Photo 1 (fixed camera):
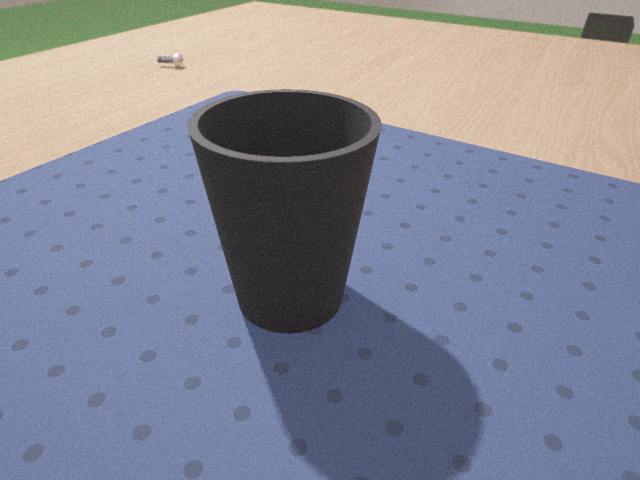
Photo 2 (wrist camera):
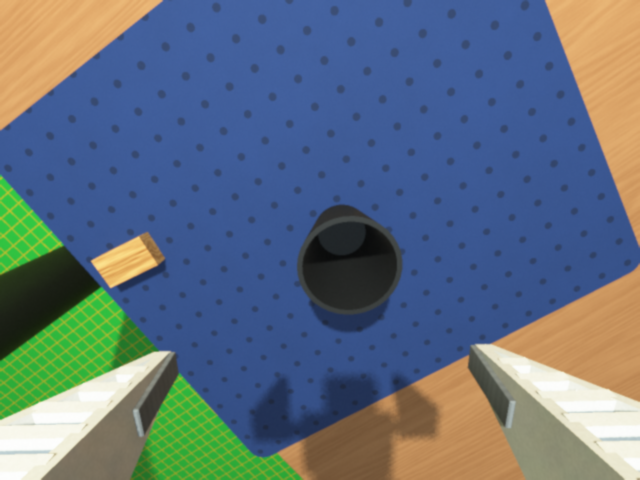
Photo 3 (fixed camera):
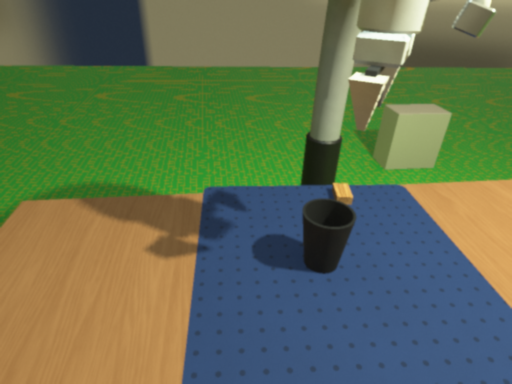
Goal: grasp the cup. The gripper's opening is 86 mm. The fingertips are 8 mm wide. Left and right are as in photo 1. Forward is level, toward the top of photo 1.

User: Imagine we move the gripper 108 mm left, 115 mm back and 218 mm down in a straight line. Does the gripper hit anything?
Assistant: Yes.
